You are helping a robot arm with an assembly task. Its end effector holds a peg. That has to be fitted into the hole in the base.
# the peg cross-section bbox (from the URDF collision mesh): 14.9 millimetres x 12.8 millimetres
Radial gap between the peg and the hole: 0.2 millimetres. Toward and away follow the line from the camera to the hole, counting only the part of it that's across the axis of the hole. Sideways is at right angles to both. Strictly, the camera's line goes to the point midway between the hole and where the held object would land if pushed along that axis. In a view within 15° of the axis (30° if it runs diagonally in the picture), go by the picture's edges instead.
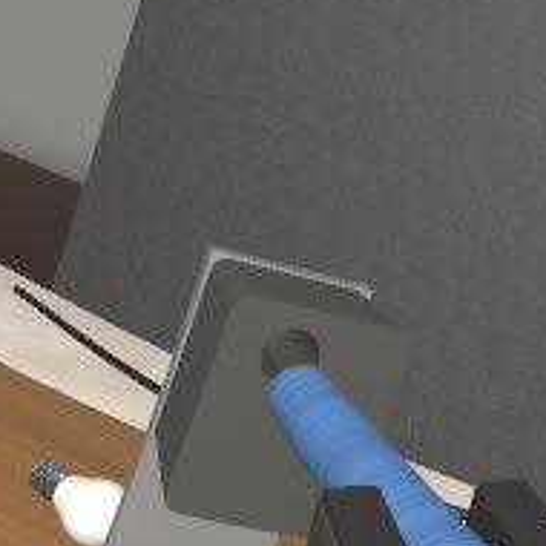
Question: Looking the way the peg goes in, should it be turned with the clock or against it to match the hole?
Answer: With it

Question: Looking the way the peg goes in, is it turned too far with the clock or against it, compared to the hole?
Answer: Against it

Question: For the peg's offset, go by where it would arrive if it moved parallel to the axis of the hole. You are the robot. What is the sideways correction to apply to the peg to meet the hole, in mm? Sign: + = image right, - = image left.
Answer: +2.5 mm

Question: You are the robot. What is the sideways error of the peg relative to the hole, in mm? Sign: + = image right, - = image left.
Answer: -2.5 mm

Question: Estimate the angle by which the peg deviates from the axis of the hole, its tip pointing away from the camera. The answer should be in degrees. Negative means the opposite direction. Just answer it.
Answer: 0

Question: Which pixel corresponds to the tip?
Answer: (299,394)

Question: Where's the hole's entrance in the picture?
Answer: (290,357)

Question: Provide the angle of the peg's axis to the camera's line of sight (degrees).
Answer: 24

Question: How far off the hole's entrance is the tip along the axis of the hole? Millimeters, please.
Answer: 22.4 mm
